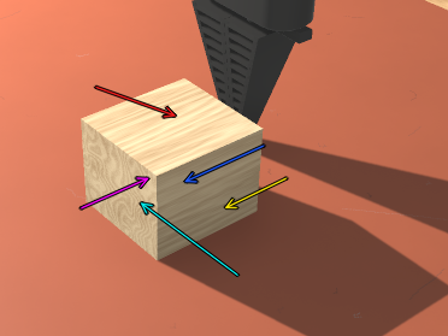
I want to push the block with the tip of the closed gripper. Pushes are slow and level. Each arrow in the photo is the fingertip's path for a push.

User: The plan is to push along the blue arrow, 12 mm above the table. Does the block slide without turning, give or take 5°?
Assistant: Yes.
